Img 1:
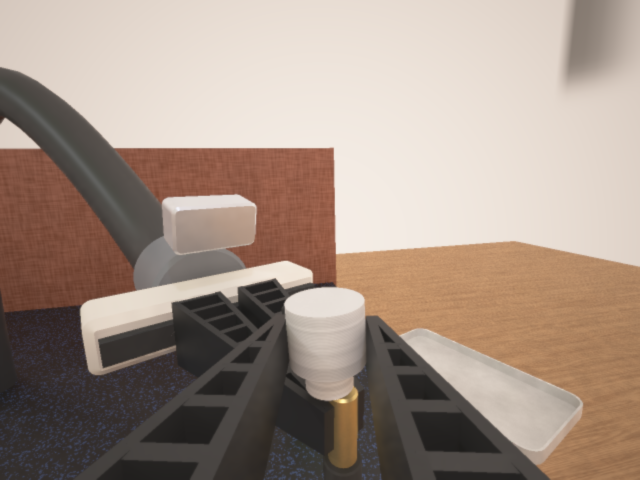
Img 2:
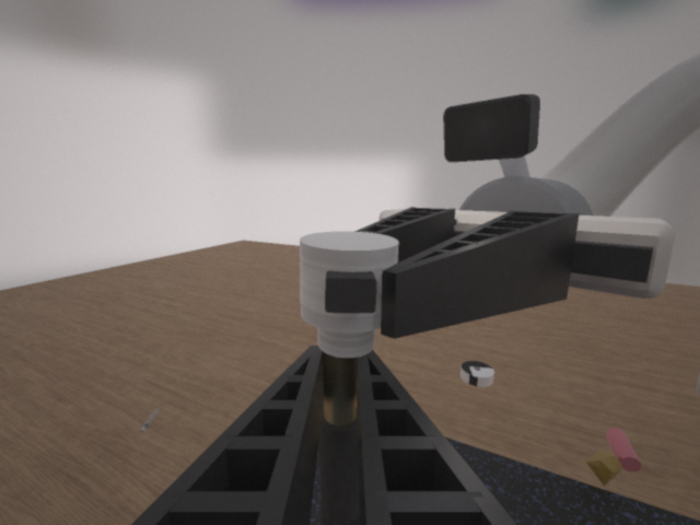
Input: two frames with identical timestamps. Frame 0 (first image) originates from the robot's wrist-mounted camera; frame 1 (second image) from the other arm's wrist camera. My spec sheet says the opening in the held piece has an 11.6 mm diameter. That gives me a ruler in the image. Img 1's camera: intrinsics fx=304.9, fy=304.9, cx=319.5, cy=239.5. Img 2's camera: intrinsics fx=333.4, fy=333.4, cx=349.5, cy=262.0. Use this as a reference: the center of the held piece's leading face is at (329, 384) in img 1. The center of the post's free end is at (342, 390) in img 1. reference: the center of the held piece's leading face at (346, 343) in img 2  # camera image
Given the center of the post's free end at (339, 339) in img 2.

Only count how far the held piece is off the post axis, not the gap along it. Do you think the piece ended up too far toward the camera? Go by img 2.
Yes

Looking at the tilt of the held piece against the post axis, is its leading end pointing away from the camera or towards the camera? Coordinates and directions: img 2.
away

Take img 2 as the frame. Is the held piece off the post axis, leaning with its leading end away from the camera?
yes

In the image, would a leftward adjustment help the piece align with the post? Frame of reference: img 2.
Yes
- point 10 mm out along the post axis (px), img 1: (342, 365)
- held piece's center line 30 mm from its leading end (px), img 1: (324, 306)
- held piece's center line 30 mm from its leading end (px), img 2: (349, 247)
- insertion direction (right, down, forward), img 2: [0.00, 0.98, 0.21]
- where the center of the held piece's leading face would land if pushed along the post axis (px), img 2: (346, 345)
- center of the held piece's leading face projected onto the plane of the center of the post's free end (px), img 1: (329, 386)
